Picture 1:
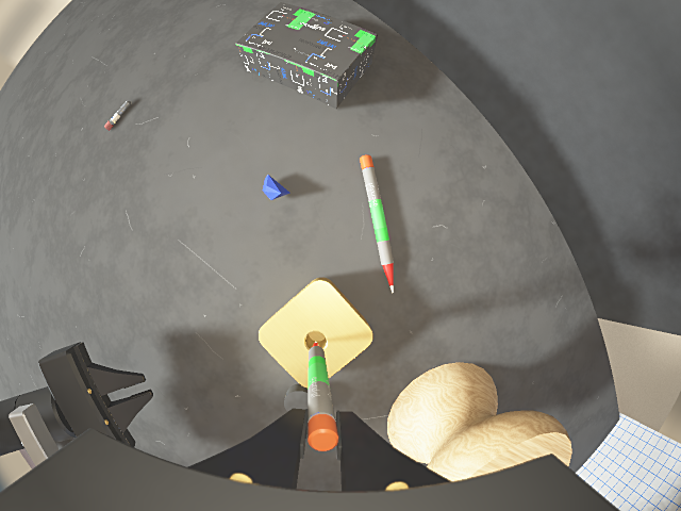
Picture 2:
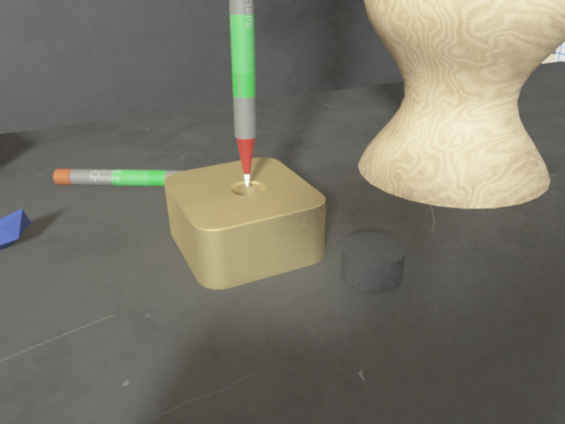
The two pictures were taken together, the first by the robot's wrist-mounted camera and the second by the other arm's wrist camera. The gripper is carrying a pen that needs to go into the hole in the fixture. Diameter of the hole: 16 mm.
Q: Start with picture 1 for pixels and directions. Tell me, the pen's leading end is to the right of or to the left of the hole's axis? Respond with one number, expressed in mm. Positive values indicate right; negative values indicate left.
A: -0.1

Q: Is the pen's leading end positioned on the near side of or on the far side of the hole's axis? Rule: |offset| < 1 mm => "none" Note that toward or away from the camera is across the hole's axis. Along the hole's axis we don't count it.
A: none

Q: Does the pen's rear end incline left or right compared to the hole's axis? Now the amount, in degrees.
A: right, 4°

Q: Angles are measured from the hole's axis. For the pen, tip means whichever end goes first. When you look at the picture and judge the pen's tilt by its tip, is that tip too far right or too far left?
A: The tip is too far left.

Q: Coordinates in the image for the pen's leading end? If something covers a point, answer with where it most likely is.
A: [315, 342]

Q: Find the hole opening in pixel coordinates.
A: [315, 341]

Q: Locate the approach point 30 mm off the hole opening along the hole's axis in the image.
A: [313, 355]

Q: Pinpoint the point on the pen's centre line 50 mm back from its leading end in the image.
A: [317, 367]

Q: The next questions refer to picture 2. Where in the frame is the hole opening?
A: [247, 188]

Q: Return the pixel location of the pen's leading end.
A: [247, 185]

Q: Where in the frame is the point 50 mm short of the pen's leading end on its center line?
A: [244, 83]

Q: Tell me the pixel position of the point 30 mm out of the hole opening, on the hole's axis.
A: [244, 130]

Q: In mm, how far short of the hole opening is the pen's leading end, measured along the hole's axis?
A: 1.3 mm

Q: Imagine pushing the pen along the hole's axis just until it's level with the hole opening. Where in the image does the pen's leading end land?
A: [247, 188]

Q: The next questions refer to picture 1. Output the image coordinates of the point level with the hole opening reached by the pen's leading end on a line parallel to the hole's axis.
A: [315, 341]

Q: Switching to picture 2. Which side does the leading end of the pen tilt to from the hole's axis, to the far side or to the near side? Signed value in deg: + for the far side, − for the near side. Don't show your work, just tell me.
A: -4
